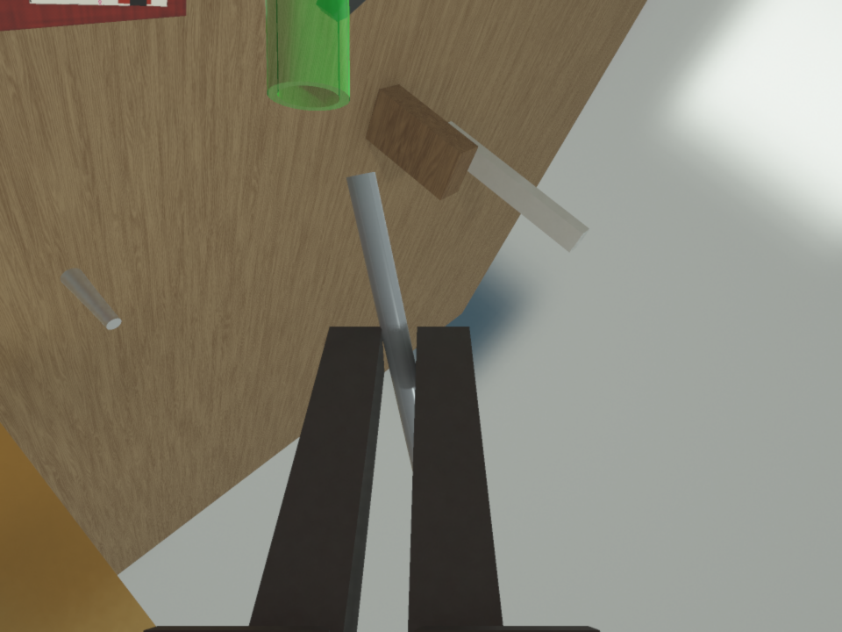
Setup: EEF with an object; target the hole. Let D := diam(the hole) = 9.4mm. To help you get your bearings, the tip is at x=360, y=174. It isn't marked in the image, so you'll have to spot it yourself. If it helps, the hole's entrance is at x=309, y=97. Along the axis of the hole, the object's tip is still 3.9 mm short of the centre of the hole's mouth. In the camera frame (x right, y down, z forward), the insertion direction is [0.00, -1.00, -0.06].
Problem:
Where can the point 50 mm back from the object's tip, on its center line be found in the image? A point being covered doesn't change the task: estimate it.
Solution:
x=405, y=380
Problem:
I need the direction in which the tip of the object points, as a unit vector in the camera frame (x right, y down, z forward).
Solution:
[-0.19, -0.95, -0.26]
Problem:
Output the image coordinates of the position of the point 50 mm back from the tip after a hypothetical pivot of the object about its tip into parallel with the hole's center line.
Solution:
x=362, y=396
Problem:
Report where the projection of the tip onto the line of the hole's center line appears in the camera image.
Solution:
x=309, y=122
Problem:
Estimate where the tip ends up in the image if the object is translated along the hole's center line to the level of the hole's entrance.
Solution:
x=360, y=157
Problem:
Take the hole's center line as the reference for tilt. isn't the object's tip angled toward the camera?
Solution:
yes
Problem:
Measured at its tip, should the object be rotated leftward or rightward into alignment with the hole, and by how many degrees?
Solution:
Rightward, 13°
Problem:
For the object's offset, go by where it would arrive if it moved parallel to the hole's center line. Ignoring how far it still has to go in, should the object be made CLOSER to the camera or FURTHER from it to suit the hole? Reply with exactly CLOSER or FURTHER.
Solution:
CLOSER
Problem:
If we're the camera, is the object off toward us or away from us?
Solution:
away from us
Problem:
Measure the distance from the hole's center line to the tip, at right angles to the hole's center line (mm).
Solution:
37 mm
